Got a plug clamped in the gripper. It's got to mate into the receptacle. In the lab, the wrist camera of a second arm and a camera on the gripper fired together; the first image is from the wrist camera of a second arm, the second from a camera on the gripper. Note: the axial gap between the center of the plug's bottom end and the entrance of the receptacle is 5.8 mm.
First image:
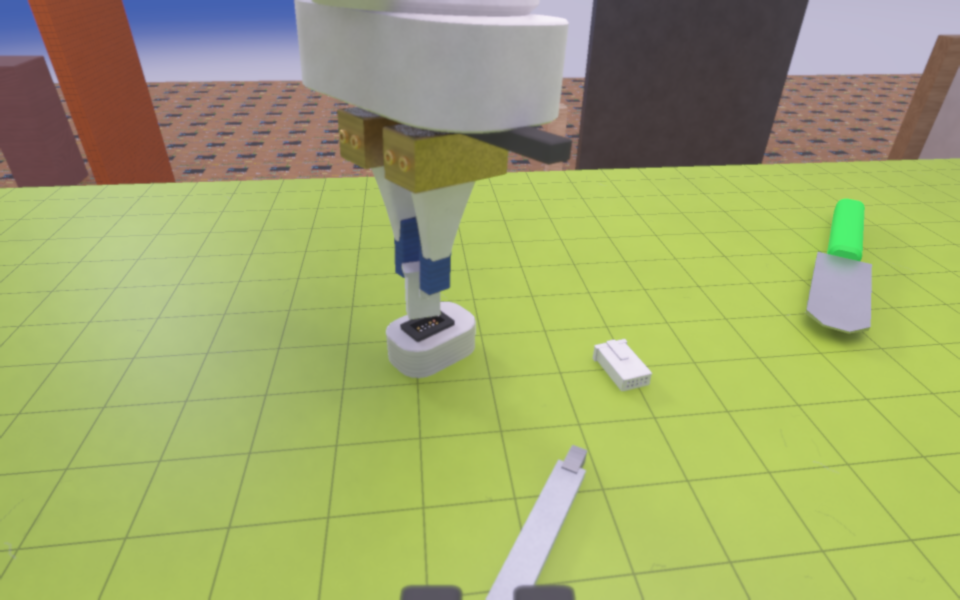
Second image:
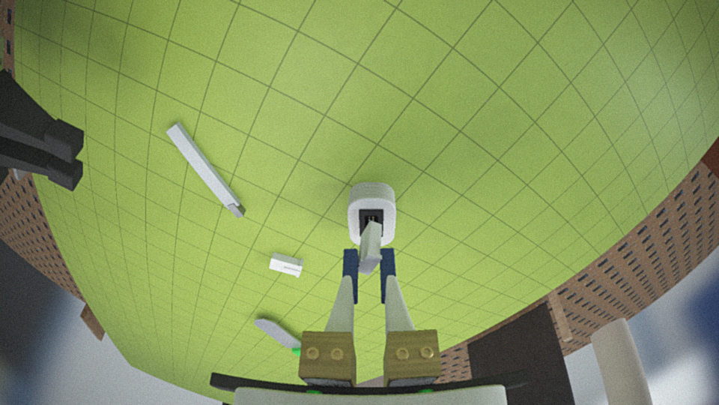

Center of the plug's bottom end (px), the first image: (423, 312)
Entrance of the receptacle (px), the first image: (427, 322)
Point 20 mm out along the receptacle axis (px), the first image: (425, 281)
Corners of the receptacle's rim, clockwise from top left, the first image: (409, 324), (435, 312), (445, 320), (419, 332)
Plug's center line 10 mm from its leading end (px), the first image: (422, 292)
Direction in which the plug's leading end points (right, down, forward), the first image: [-0.05, 0.82, 0.58]
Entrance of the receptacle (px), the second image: (371, 224)
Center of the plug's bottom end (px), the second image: (371, 230)
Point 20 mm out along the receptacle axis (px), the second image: (371, 254)
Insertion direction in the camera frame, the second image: [0.03, -0.66, 0.75]
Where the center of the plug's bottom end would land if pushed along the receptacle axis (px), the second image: (371, 222)
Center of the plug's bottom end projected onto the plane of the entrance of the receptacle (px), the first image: (423, 324)
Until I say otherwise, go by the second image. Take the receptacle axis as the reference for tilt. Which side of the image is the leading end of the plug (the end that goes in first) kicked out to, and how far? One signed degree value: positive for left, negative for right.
-3°
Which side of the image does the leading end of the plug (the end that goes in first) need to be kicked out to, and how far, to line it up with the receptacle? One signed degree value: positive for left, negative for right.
3°
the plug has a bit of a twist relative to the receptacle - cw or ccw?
cw
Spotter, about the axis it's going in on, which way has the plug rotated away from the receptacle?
Clockwise
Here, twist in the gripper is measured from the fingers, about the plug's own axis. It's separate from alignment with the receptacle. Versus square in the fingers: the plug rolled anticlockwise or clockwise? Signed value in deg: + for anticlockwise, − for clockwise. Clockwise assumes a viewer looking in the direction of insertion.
-24
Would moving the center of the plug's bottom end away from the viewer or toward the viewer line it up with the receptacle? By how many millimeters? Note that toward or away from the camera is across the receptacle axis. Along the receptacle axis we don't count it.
2 mm away
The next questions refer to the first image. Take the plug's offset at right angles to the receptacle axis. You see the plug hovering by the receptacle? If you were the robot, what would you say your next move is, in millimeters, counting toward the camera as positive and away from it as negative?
-1 mm
